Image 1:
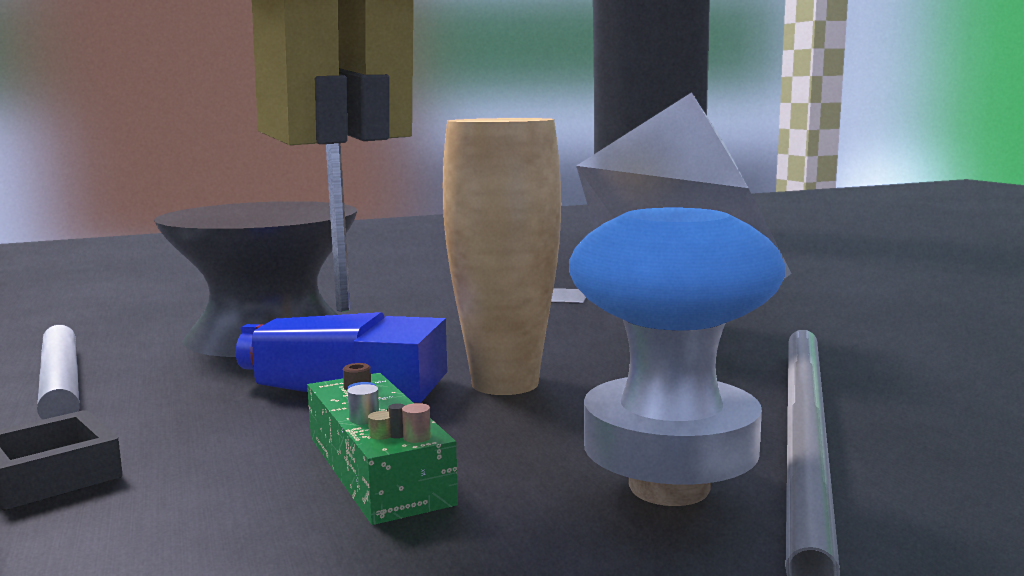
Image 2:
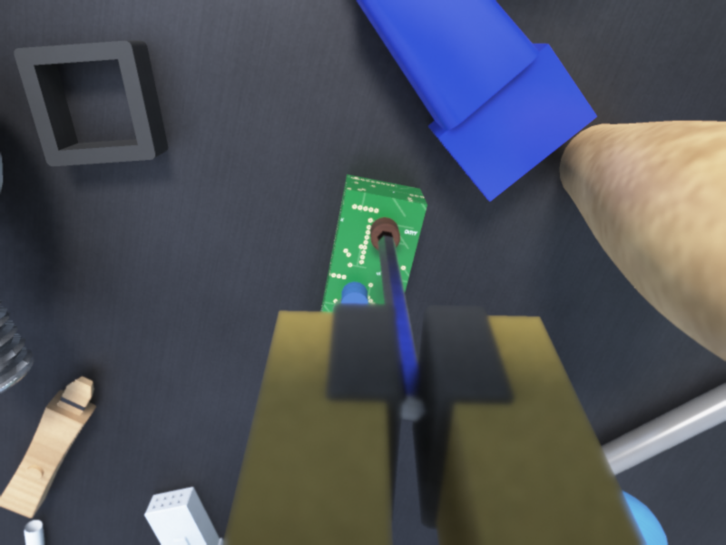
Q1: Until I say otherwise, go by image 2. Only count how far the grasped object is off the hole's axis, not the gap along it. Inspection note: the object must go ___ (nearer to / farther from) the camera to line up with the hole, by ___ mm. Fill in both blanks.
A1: Farther from, 4.3 mm
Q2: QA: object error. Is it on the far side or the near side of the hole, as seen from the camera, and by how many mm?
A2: Near side, 4.3 mm
